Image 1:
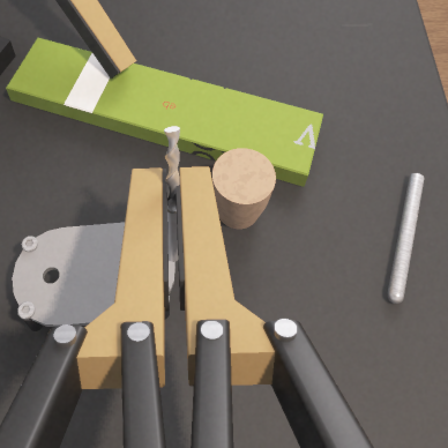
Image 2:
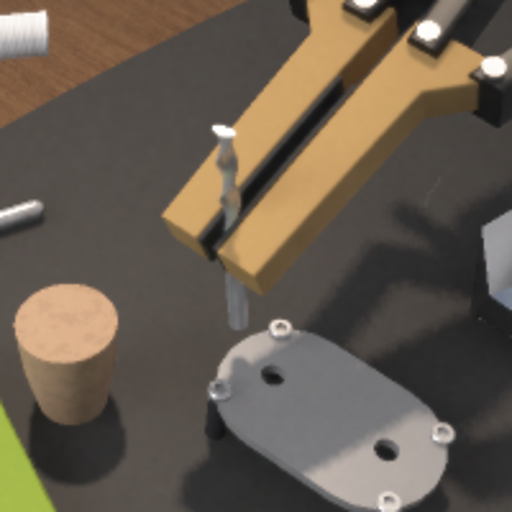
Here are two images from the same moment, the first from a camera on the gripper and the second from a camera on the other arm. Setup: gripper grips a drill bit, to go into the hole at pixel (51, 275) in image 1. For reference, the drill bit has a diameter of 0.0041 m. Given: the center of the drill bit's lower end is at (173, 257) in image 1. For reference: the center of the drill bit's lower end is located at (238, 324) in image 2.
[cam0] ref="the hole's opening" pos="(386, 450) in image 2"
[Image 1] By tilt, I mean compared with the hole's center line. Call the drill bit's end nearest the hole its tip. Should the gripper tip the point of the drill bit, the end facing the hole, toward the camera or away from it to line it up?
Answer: Away from it
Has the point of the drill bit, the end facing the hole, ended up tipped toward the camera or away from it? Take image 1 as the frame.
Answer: Toward the camera
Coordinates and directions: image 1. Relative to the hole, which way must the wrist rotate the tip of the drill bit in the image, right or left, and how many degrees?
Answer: Right, 3 degrees
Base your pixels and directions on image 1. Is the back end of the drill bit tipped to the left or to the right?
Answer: right
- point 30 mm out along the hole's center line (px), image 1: (33, 240)
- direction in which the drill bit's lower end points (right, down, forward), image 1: [0.01, 0.71, 0.70]
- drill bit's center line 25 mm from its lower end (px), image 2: (233, 257)
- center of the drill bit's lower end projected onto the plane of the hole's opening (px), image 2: (235, 348)
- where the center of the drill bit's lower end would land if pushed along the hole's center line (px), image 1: (173, 266)
